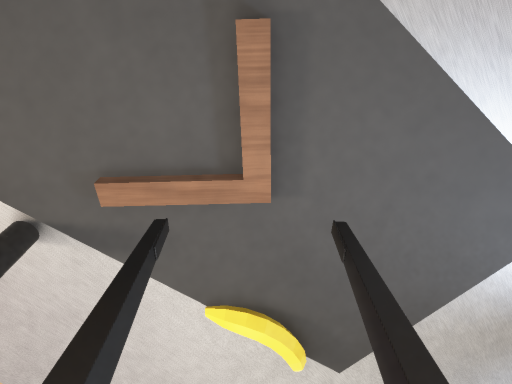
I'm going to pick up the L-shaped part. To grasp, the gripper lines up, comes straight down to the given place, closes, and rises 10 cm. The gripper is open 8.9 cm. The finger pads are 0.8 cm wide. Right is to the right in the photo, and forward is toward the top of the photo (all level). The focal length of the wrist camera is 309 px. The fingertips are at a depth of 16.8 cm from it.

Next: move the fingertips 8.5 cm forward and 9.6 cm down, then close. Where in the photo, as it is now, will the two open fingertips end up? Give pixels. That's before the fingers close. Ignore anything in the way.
(185, 39) and (315, 42)

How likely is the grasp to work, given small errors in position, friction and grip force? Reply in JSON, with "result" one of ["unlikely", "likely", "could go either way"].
{"result": "likely"}

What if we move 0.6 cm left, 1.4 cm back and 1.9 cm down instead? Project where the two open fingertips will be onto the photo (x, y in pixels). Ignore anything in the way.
(169, 224) and (313, 226)

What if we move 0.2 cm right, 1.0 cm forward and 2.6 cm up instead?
(156, 238) and (351, 240)

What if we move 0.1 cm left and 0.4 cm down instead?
(168, 219) and (328, 221)

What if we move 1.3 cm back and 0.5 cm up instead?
(169, 249) and (331, 251)

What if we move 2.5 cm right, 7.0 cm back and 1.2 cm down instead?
(223, 297) and (352, 298)

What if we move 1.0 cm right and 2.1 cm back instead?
(191, 253) and (345, 255)

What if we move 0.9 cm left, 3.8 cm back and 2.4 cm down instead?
(171, 249) and (304, 251)

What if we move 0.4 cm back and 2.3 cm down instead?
(178, 208) and (323, 210)
